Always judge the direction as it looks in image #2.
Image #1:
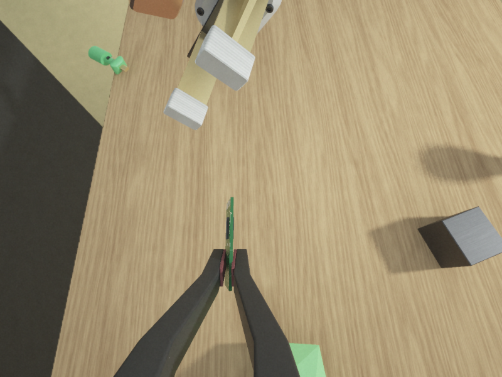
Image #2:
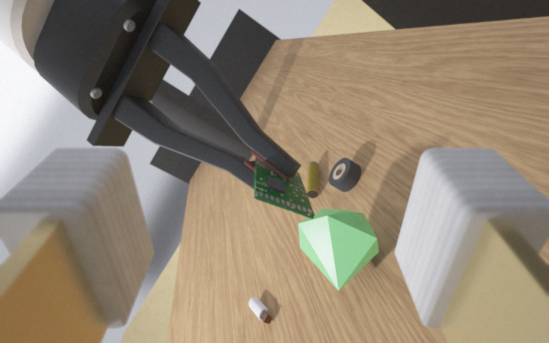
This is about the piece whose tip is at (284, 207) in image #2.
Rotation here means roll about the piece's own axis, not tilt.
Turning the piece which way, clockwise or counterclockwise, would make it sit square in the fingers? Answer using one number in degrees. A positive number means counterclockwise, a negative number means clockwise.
-11.4

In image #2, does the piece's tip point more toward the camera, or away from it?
Toward
